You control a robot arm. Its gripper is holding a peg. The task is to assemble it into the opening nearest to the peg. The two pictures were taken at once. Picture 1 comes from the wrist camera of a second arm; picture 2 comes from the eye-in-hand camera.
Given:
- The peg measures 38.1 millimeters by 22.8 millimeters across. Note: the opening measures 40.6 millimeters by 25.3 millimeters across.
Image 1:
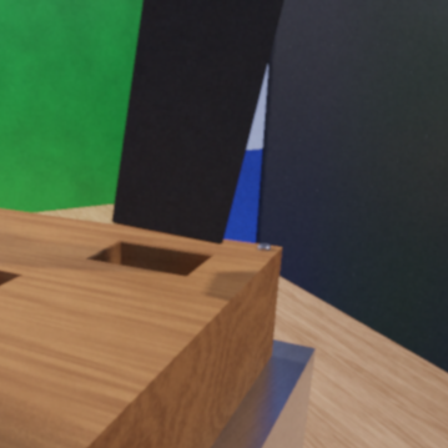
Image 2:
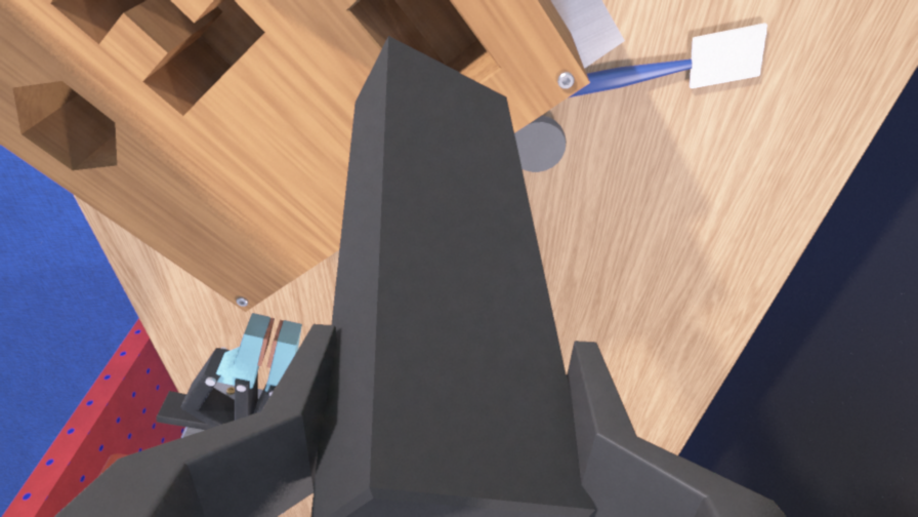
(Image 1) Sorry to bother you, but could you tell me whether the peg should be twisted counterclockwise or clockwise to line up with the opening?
Clockwise
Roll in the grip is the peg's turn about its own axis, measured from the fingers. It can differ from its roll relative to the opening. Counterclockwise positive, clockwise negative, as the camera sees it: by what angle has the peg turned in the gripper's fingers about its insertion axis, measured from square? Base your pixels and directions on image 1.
-29°
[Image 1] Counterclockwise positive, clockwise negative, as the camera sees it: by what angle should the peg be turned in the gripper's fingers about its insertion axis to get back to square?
29°
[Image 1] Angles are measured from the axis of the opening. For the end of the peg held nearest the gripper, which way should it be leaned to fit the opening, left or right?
left
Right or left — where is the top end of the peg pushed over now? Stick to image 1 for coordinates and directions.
It is pushed over to the right.
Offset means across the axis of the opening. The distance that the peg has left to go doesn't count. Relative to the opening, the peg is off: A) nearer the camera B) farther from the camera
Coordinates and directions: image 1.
A
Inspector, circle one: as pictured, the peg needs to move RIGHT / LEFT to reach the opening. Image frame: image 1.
Left
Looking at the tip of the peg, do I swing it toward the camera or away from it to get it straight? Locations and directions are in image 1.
Toward
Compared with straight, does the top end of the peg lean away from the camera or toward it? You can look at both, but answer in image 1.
toward
